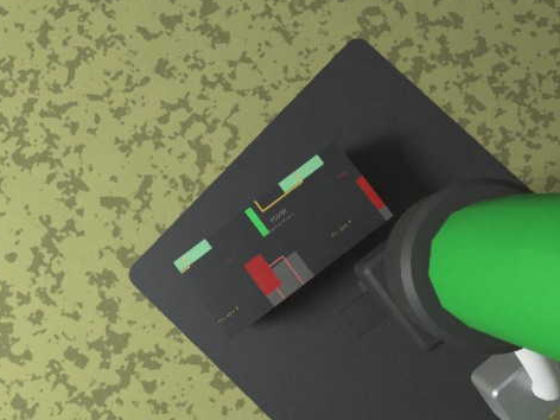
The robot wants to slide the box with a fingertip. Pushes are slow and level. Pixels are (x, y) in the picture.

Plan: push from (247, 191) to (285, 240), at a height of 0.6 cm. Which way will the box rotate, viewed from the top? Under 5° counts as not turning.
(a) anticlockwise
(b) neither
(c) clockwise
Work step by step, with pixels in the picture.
In the picture, it goes mostly down.
The center of mass is at (284, 240).
The push's line passes through the center of mass.
Pushing down, through the center of mass, slides it with almost no turn.
Answer: b
